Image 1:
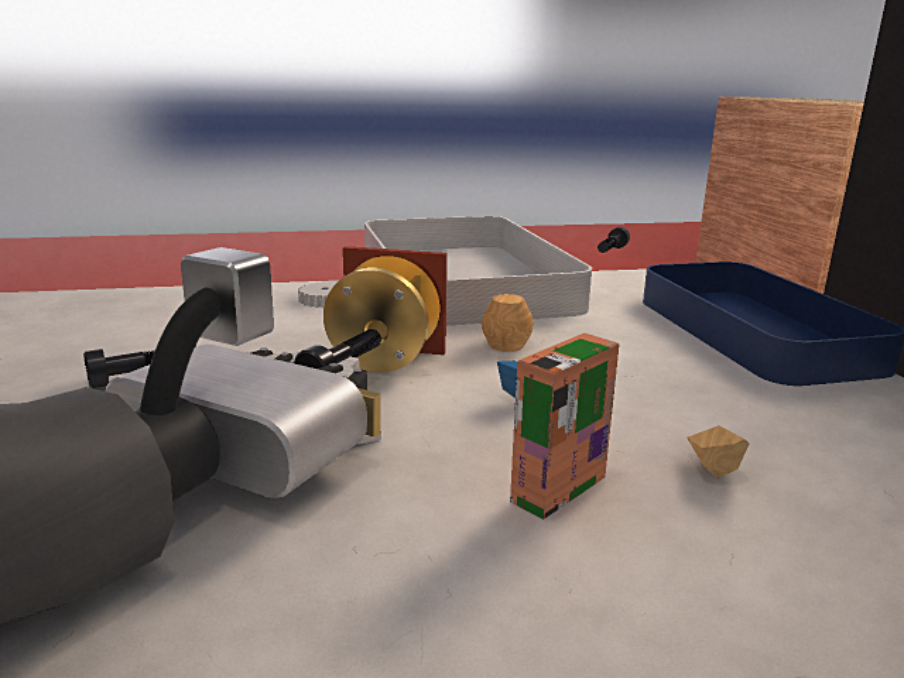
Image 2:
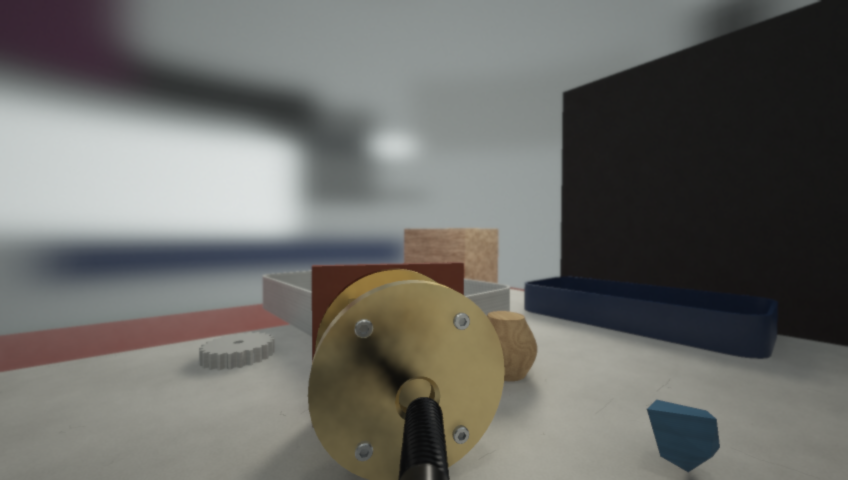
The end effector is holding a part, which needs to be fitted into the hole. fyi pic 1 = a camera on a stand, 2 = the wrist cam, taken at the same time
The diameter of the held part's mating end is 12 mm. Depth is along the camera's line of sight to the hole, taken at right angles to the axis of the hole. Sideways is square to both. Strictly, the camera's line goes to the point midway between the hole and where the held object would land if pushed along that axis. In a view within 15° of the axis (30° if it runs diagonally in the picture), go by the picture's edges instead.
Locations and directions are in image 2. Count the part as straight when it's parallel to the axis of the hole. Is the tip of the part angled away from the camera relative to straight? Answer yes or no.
yes
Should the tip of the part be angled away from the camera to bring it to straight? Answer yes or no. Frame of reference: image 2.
no
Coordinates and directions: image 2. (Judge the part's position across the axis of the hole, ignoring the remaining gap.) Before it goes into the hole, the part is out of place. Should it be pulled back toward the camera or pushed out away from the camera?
Pulled back
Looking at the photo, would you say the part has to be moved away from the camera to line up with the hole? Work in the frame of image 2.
No
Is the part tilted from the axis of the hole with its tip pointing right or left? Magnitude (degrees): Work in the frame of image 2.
13 degrees right
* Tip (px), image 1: (373, 337)
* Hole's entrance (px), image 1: (376, 331)
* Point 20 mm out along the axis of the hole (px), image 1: (366, 342)
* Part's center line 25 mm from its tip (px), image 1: (350, 349)
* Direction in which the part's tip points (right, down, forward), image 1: [0.46, -0.28, 0.84]
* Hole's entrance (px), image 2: (418, 399)
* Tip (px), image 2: (423, 414)
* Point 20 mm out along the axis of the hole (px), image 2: (435, 435)
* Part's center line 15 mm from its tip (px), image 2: (423, 444)
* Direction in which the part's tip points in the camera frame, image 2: [0.00, 0.00, 1.00]
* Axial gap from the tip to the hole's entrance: 6 mm
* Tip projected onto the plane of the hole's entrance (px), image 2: (419, 404)
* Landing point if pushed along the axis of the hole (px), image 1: (376, 334)
